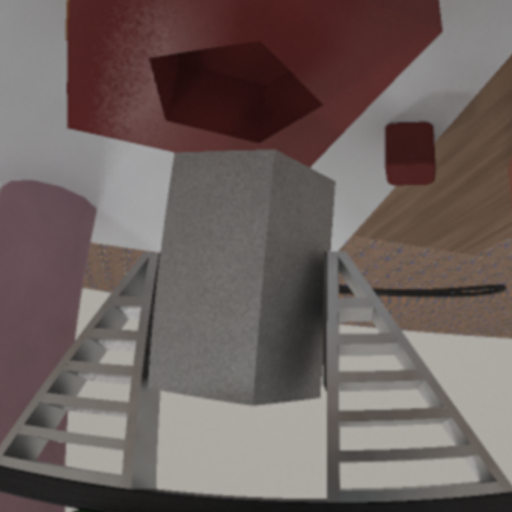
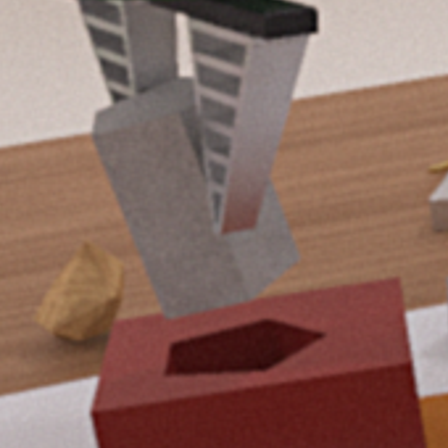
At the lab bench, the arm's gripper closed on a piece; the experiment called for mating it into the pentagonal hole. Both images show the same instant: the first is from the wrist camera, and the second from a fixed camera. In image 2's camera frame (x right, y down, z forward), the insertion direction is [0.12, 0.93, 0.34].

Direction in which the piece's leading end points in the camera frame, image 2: [0.29, 0.88, 0.39]
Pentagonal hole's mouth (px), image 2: (239, 348)
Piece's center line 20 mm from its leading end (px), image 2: (198, 211)
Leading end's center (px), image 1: (251, 173)
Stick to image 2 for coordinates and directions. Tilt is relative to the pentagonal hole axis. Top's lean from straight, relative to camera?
2° toward the camera.
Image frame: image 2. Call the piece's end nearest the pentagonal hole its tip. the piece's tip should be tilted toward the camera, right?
yes
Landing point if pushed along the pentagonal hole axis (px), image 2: (240, 357)
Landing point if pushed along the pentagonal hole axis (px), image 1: (260, 103)
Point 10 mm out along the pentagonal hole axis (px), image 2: (232, 311)
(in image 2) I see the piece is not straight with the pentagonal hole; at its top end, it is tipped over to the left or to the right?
It is tipped to the left.
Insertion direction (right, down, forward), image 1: [0.04, -0.92, 0.39]
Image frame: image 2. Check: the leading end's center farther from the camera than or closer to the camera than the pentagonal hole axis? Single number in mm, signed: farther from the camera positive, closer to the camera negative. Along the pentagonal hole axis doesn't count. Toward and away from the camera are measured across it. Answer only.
-7.5
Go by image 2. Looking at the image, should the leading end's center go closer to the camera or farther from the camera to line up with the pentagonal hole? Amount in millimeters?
7.5 mm farther
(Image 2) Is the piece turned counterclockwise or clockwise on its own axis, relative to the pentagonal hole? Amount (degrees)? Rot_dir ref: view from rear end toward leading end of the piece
2 degrees counterclockwise
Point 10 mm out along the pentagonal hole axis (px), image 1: (225, 131)
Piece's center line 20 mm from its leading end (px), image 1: (242, 260)
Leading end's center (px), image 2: (226, 283)
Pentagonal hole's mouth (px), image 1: (230, 96)
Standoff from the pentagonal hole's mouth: 19.6 mm
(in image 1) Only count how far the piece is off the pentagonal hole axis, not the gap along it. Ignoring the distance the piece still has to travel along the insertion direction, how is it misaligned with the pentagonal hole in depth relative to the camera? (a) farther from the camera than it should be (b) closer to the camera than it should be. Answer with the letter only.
a
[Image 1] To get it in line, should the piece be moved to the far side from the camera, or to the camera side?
To the camera side, 1.2 mm.
